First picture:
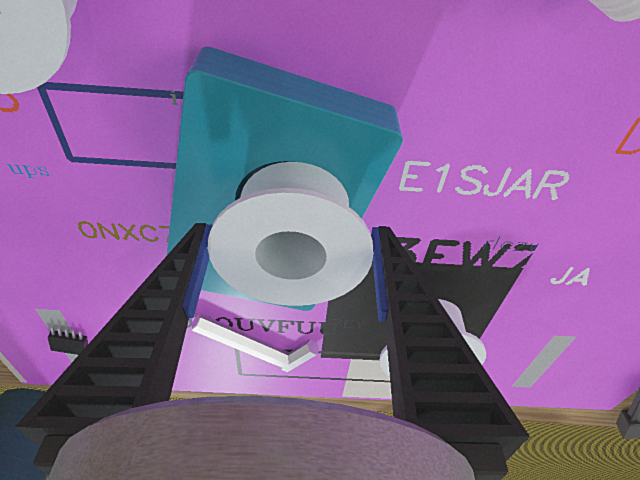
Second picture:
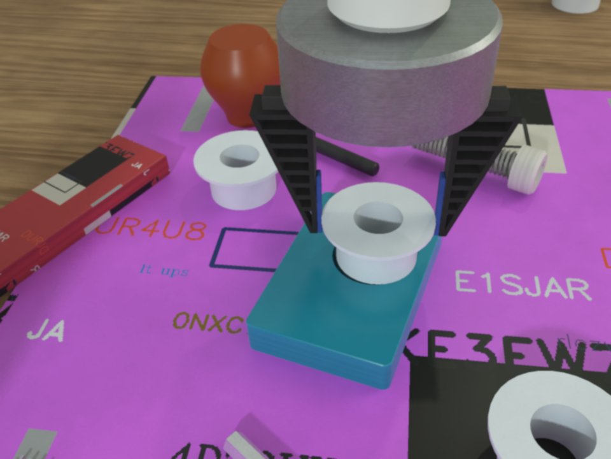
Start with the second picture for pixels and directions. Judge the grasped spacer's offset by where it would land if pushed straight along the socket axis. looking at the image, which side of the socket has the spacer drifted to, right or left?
right
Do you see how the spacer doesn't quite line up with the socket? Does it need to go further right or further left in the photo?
It needs to go further left.
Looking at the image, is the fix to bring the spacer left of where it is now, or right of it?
The fix is to bring it left.
